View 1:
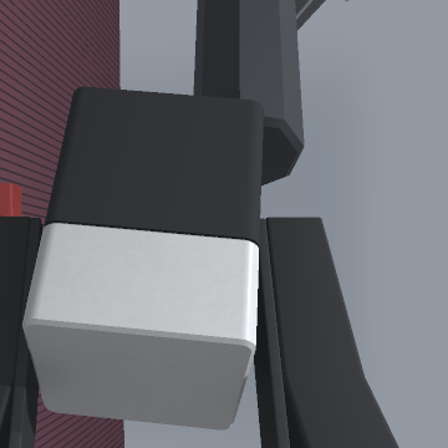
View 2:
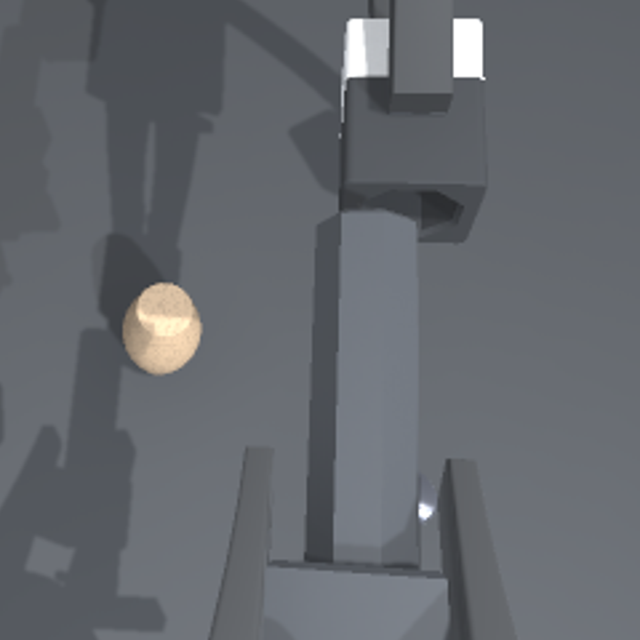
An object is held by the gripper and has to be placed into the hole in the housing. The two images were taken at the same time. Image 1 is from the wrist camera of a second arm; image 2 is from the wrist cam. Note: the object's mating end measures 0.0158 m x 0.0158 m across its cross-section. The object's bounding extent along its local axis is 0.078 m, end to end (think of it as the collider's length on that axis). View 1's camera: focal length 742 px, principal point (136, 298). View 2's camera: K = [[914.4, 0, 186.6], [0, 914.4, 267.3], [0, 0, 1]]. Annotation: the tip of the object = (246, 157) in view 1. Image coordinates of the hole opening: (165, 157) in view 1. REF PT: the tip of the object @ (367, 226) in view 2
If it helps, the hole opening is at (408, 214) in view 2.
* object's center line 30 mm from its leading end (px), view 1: (245, 25)
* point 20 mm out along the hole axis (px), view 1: (177, 56)
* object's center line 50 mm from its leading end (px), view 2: (362, 543)
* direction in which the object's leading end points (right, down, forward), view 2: [0.08, -0.93, 0.35]
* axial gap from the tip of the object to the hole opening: 8 mm
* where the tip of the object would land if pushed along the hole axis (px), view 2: (367, 181)
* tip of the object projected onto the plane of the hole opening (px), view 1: (244, 201)
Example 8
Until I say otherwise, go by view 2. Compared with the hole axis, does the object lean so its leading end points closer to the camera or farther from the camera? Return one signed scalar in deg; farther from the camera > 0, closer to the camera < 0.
-2
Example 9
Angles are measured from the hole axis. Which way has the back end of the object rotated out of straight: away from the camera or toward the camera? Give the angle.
Away from the camera, 2°
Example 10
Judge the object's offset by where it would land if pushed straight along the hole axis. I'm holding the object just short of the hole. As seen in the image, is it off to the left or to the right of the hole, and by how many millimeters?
To the left, 7 mm
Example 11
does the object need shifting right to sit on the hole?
yes
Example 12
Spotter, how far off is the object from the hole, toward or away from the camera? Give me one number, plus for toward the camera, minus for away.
+12 mm
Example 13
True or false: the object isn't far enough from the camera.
True
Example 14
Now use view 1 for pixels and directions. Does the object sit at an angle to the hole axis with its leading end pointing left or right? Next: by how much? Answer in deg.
right, 2°
